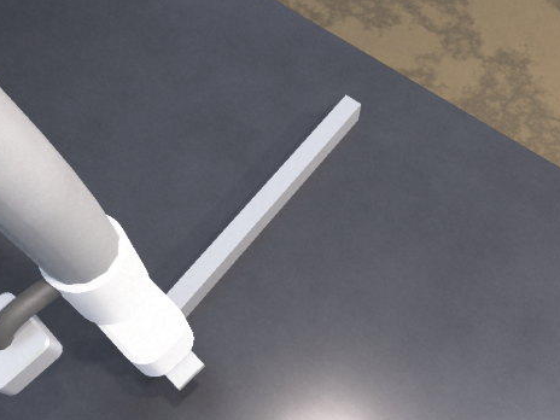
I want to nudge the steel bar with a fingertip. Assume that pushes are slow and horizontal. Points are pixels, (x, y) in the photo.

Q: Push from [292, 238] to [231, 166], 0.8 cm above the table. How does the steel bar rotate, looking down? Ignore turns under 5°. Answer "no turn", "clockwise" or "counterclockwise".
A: clockwise
